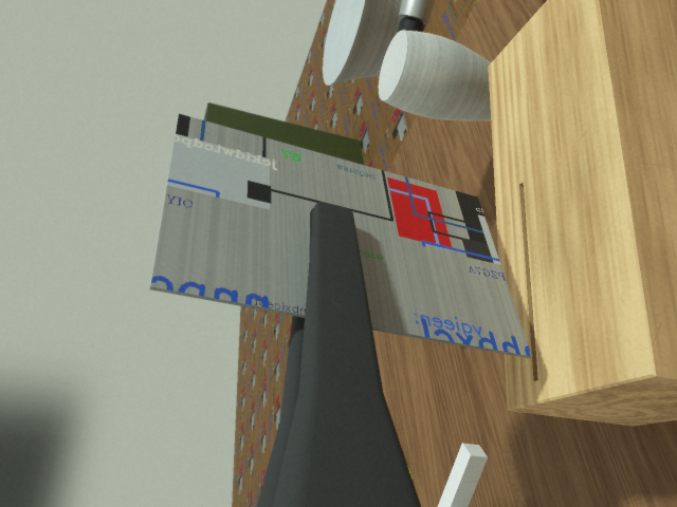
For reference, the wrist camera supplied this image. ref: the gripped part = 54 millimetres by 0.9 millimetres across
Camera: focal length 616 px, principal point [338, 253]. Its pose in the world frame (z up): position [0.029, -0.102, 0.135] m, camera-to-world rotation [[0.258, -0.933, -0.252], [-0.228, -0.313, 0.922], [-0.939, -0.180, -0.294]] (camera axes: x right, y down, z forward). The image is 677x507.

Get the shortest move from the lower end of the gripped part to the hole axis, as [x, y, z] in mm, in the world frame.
[0.2, -2.2, 0.0]

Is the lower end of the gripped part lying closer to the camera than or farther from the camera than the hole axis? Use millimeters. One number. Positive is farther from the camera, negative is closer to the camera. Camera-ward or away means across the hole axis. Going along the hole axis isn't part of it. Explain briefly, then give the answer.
Tip at [501, 268], hole at [528, 275]
Gap along the axis ≈ 6.7 mm
Pushed straight in, it lands at [523, 273]
Its miss has a component of 4.8 px farther from the camera
Scale that way ≈ 2.24 px/mm
Offset = 4.8 / 2.24 = 2.1 mm
So: 2.1

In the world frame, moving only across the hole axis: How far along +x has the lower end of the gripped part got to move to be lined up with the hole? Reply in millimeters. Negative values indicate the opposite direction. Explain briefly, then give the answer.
Move down in the image ≈ 0.3 mm, along [-0.97, -0.24, 0.00]
Move farther from the camera ≈ -2.2 mm, along [-0.24, 0.97, 0.00]
x: 0.3 × -0.97 + -2.2 × -0.24 = 0.2 mm
So: 0.2

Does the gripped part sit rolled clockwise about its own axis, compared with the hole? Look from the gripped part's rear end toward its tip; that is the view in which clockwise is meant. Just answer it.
no

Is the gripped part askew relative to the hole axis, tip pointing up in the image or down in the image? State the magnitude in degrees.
down, 2°

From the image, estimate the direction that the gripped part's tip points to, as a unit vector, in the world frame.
[-0.04, 0.03, -1.00]

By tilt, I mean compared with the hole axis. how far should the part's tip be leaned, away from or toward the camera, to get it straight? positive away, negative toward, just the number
-2°

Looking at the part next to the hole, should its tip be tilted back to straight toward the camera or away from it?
Its tip should be tilted back toward the camera.

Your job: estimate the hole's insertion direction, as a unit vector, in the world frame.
[0.00, 0.00, -1.00]
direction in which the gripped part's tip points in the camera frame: [0.92, 0.21, 0.33]
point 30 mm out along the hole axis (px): [424, 254]
